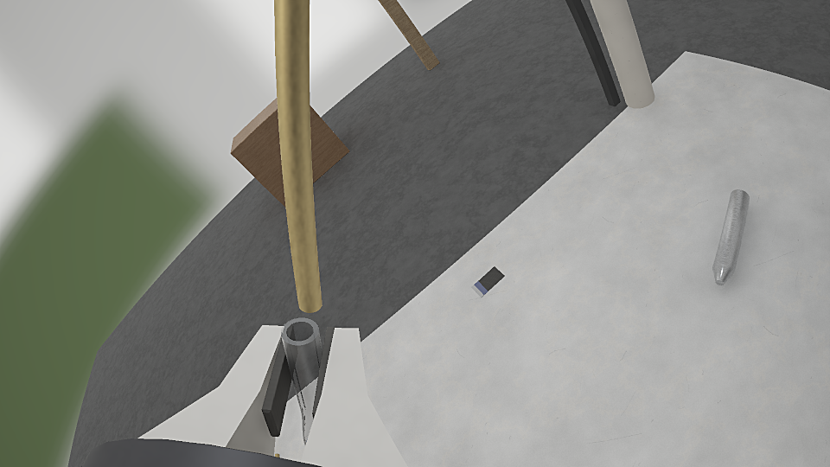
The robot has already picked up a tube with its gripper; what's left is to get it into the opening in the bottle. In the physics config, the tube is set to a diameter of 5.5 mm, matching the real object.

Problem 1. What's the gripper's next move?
Tilt the tube's rear end 5° farther from the camera, pivoting on its tip. Shift the tube 3.5 mm left and 2.0 mm closer to the camera. Then guide it straight in.

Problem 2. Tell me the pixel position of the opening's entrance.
(299, 331)

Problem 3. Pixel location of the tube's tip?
(310, 304)

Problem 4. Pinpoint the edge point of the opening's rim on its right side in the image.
(313, 329)

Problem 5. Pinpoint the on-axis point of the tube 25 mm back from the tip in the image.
(300, 213)

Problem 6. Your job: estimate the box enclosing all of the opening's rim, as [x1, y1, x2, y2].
[286, 321, 313, 341]

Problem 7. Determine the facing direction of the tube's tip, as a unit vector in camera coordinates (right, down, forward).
[-0.08, 0.80, 0.59]

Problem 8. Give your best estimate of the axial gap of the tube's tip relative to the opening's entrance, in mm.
6.1

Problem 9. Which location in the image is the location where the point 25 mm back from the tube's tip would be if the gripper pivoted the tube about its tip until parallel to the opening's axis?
(298, 208)

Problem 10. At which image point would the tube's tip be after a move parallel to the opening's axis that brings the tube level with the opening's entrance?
(313, 323)

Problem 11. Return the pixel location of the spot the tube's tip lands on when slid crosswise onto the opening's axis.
(296, 312)
